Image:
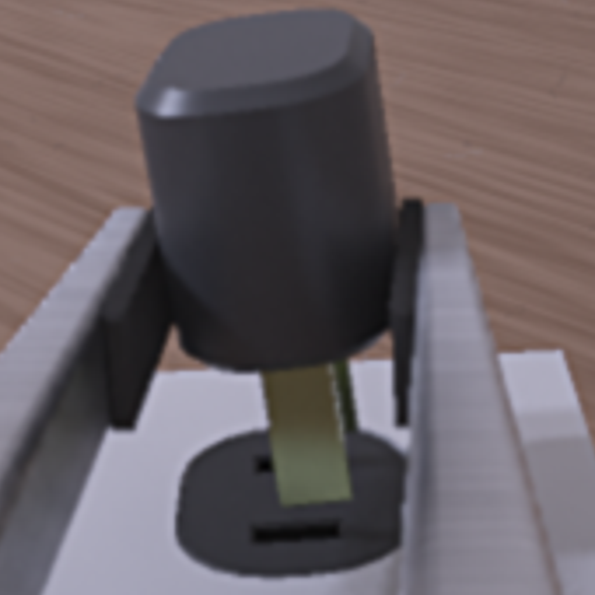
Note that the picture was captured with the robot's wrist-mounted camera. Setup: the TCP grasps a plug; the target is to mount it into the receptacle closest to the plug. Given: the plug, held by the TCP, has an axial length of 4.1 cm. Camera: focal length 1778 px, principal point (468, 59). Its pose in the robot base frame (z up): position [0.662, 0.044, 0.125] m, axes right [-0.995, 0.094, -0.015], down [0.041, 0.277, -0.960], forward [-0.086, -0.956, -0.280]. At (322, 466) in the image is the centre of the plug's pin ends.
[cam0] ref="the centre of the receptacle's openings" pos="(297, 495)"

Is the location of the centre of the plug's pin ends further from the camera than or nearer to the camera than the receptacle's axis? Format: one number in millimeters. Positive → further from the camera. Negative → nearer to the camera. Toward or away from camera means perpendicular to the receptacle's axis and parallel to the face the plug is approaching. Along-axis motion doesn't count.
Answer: -1

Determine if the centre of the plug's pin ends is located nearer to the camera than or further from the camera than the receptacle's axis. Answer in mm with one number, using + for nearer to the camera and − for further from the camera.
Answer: 1

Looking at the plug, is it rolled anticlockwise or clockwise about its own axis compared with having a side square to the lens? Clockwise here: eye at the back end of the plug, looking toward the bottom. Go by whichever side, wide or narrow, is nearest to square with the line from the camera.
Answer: clockwise

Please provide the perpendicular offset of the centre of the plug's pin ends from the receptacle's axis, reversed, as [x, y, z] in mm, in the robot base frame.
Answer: [2.5, -0.5, 0.0]

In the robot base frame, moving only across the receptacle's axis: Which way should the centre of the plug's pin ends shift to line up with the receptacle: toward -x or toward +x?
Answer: +x

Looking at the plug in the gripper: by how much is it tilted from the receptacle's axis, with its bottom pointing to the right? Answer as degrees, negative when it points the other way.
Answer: 6

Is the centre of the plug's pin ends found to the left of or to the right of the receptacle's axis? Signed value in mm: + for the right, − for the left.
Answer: 2

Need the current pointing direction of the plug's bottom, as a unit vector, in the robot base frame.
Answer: [-0.11, 0.01, -0.99]

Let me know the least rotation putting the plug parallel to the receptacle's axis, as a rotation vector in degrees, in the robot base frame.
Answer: [0, -6, 0]
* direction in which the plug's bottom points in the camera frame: [0.12, 0.95, 0.28]
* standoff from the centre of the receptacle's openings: 3 mm
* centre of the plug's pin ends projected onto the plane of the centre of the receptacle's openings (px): (324, 496)
